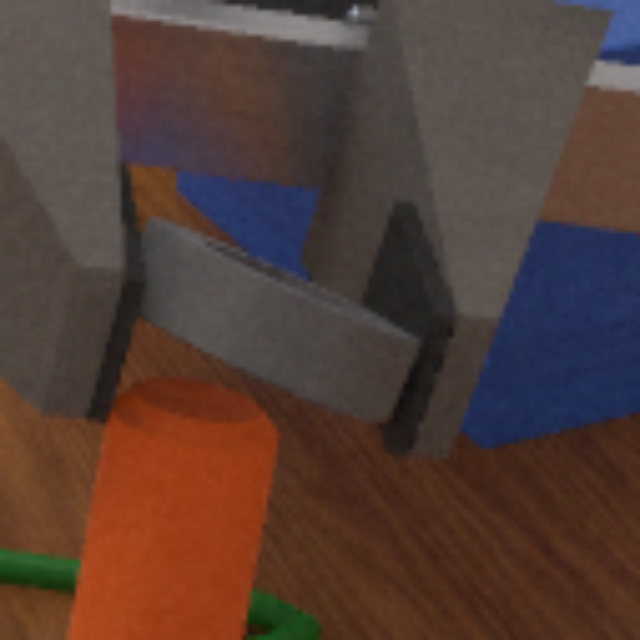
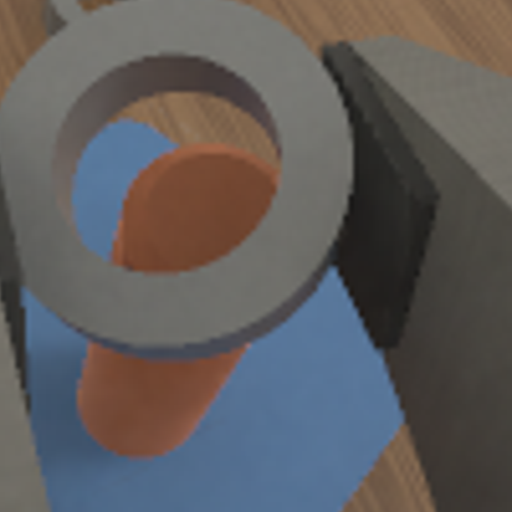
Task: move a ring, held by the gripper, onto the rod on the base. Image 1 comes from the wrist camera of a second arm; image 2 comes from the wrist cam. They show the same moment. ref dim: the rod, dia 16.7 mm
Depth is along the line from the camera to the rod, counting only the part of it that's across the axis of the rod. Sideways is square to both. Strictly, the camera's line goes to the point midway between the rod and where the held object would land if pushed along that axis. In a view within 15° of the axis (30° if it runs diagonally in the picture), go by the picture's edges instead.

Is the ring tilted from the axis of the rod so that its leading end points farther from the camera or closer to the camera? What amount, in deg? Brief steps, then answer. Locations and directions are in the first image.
If it were straight, the ring would be seen about 75° from end-on
It's seen about 85° from end-on
Its back end leans 85 - 75 = 10° farther from the camera, so its leading end points closer to the camera
=> Closer, 10°
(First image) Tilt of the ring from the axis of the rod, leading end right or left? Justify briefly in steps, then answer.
Leading end at (249, 358)
10 mm back along its center line: (291, 263)
If it were straight, that would be at (267, 258)
The difference has a component of 24.8 px right
At about 10.42 px/mm, that's 24.8 / 10.42 = 2.4 mm
Its back end leans asin(2.4 / 10) = 14° that way, so its leading end points left
=> Left
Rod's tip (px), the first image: (197, 399)
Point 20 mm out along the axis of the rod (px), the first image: (233, 198)
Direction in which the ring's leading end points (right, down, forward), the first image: [-0.41, 0.91, -0.07]
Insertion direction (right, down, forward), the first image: [-0.17, 0.98, 0.08]
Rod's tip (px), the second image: (217, 217)
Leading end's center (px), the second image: (177, 191)
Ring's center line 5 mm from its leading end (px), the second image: (170, 173)
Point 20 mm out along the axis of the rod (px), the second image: (263, 104)
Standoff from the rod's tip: 4.9 mm
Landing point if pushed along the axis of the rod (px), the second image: (169, 215)
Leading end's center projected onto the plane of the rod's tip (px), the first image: (240, 407)
